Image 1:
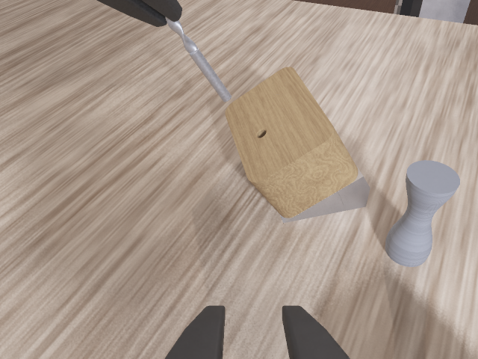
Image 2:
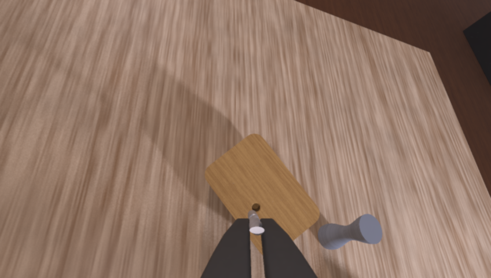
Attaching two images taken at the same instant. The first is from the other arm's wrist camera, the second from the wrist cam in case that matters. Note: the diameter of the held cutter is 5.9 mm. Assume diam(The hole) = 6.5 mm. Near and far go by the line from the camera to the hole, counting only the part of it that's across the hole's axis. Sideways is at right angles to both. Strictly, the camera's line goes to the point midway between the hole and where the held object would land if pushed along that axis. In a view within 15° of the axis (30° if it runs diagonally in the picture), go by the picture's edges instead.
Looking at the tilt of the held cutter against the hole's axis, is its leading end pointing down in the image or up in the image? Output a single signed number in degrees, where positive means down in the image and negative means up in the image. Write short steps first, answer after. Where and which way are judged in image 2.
Leading end at (252, 214)
50 mm back along its center line: (254, 222)
If it were straight, that would be at (254, 229)
The difference has a component of 6.5 px up in the image
At about 2.11 px/mm, that's 6.5 / 2.11 = 3.1 mm
Its tail end leans asin(3.1 / 50) = 4° that way, so its leading end points down in the image
=> 4
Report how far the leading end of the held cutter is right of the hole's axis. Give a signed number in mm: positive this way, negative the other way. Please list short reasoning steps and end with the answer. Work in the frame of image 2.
Leading end at (252, 214), hole at (255, 207)
Gap along the axis ≈ 33.1 mm
Pushed straight in, it lands at (251, 208)
Its miss has a component of 4.9 px left
Scale that way ≈ 1.27 px/mm
Offset = 4.9 / 1.27 = 3.9 mm
=> -3.9
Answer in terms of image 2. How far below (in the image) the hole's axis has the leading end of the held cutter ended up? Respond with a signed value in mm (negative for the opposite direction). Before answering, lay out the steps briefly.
Leading end at (252, 214), hole at (255, 207)
Gap along the axis ≈ 33.1 mm
Pushed straight in, it lands at (251, 208)
Its miss has a component of 0.9 px down in the image
Scale that way ≈ 1.31 px/mm
Offset = 0.9 / 1.31 = 0.7 mm
=> 0.7
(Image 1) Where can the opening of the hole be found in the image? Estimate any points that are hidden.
(261, 133)
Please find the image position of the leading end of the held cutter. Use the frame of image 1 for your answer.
(227, 99)
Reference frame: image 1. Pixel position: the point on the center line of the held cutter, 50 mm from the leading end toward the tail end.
(176, 27)
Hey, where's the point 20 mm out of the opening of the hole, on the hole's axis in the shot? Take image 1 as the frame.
(244, 112)
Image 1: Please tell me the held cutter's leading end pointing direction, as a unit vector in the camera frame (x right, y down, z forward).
[0.50, 0.60, 0.62]
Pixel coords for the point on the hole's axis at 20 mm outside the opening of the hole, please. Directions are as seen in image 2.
(257, 210)
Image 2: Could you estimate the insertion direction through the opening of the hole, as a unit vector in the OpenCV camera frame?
[0.00, 0.15, 0.99]
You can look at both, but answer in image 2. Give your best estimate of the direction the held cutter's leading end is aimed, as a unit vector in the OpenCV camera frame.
[0.00, 0.21, 0.98]
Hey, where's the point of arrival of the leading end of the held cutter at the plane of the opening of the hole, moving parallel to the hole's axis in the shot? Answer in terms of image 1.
(255, 134)
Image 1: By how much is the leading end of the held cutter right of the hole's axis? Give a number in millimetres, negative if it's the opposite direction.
-3.1
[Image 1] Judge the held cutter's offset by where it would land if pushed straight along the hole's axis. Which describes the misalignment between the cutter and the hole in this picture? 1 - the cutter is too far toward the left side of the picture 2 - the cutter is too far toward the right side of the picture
1
